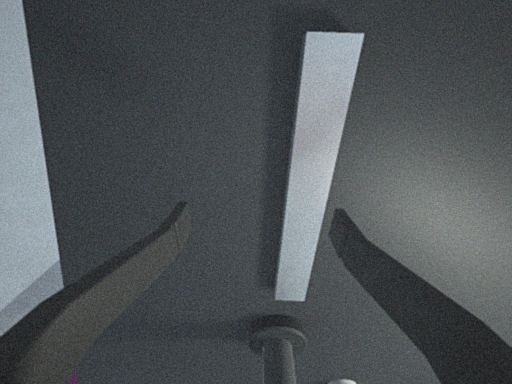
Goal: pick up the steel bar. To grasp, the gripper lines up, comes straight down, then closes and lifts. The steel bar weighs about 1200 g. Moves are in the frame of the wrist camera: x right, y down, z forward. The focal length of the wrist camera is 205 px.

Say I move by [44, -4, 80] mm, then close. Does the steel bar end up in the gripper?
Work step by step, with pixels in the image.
Open fingertips: [260, 202] and [346, 206]
Their height above the table: 7 mm
Way in: clear.
The fingers overlap it by 8 mm from their tips.
Width at the pads: 36 mm
Once gripped, the pads press on it head-on.
Weight: about 1200 g
Center of mass: [303, 206], 2 mm horizontally from the middle of where it's gripped
The pads can hold that.
Answer: Yes

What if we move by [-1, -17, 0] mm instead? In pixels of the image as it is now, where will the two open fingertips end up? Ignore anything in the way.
[187, 186] and [328, 193]

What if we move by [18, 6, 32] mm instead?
[227, 218] and [338, 223]

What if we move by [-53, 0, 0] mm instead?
[102, 215] and [243, 222]

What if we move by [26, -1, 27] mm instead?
[237, 210] and [353, 216]

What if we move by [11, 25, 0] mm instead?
[209, 256] and [350, 263]

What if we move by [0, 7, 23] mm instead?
[200, 221] and [319, 226]

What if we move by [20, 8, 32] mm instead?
[229, 221] and [341, 226]

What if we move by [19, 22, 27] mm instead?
[227, 241] and [343, 246]
